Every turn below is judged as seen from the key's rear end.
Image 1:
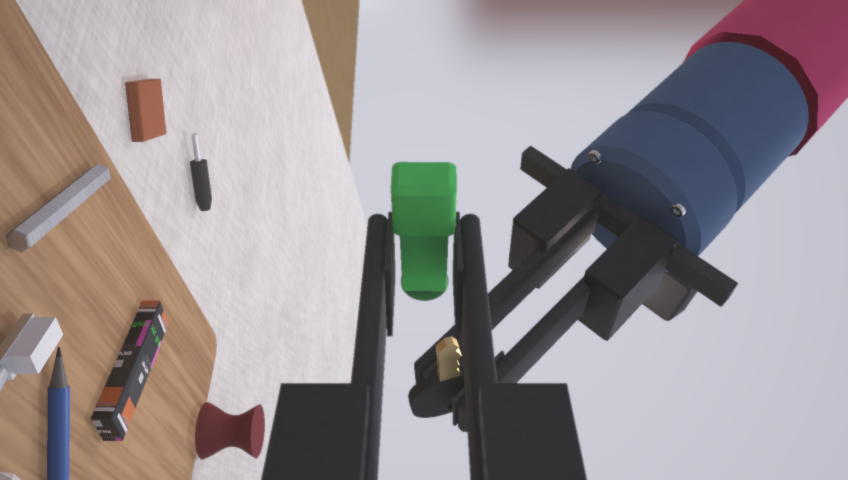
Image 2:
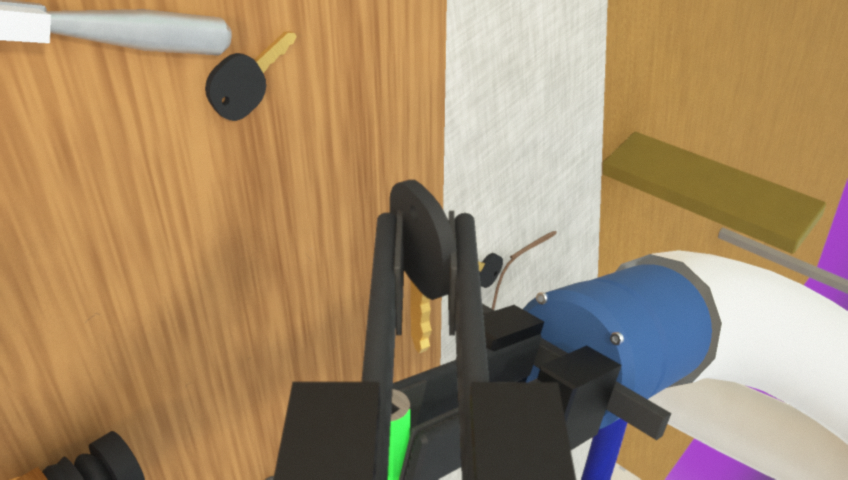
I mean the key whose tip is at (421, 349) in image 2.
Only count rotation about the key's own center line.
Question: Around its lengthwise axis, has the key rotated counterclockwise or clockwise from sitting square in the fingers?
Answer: Counterclockwise
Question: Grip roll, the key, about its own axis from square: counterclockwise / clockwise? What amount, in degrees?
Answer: Counterclockwise, 29 degrees
